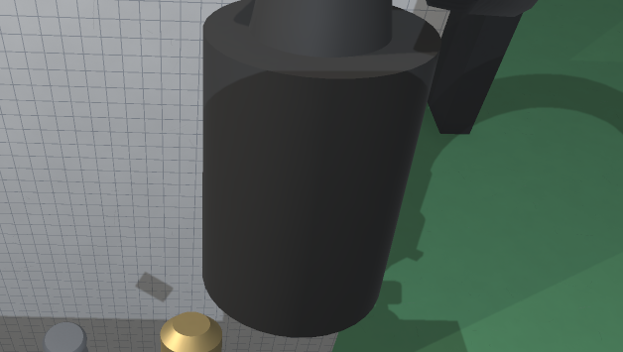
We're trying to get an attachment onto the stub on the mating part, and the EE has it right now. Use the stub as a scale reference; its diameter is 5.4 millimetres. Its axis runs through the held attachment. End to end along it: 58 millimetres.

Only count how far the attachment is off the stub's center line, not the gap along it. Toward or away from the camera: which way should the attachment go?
Toward the camera

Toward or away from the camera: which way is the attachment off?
Away from the camera

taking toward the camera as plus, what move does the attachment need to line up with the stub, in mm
+6.1 mm

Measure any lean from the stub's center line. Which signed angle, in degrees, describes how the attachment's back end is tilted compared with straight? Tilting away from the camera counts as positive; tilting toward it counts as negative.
-6.0°

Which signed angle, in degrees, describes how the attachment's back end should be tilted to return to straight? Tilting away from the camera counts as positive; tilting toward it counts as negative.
+6.0°

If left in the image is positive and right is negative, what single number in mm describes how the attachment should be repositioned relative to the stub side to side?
+8.5 mm

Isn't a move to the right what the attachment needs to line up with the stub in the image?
No

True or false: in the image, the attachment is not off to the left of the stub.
True
